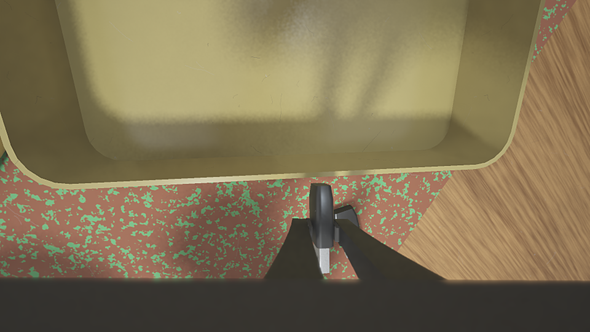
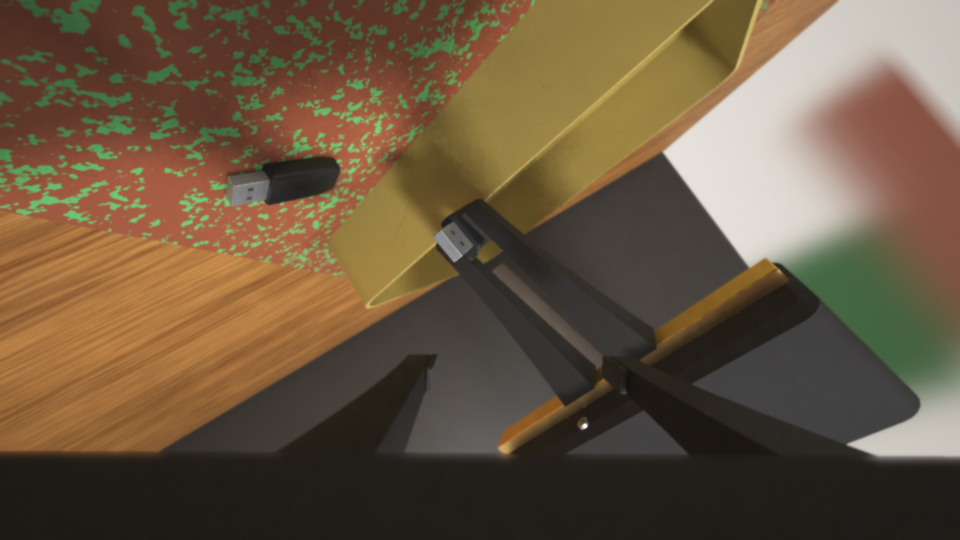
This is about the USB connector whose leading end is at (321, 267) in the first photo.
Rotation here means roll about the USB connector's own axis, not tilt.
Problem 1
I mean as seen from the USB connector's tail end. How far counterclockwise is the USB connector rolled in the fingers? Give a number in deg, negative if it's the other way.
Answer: 7
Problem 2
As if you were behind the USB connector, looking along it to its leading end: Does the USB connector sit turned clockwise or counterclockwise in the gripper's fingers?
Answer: counterclockwise
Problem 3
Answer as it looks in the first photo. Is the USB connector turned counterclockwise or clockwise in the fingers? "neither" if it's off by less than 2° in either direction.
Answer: counterclockwise
